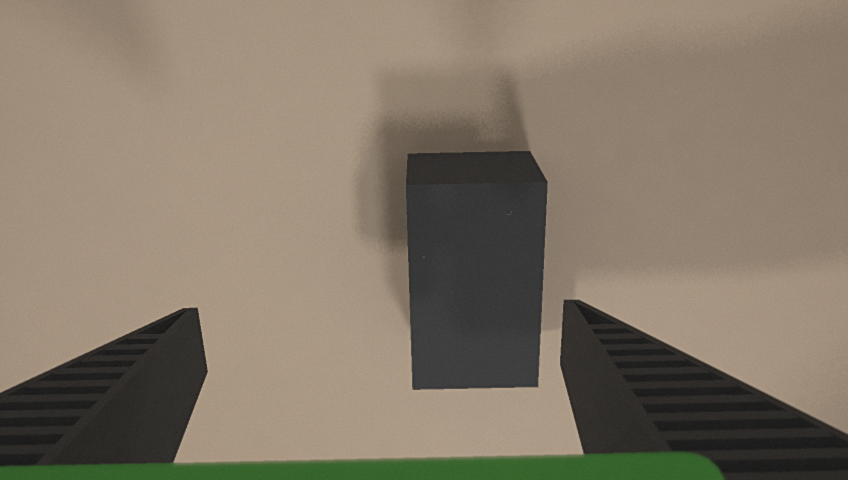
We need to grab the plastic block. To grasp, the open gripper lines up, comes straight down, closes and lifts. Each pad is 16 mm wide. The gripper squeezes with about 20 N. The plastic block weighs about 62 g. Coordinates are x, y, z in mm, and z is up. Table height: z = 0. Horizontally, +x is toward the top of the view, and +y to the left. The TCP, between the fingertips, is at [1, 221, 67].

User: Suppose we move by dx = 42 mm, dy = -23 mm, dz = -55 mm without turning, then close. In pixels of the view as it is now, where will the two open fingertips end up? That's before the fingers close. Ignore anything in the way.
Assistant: [326, 100] and [618, 93]

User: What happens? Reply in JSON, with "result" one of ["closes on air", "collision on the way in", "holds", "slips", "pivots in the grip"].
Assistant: {"result": "closes on air"}

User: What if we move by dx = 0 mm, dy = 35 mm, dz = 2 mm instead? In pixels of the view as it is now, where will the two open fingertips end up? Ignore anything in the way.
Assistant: [37, 345] and [400, 337]

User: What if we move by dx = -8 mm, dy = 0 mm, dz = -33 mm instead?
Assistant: [241, 304] and [536, 297]

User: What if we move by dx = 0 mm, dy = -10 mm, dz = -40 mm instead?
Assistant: [282, 266] and [572, 259]

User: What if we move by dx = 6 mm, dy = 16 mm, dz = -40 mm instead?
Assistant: [183, 246] and [476, 239]

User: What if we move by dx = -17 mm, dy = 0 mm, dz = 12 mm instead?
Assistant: [196, 435] and [566, 427]

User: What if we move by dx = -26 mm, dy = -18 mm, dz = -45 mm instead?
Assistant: [317, 341] and [587, 335]

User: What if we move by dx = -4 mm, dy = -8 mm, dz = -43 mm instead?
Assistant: [278, 274] and [561, 267]
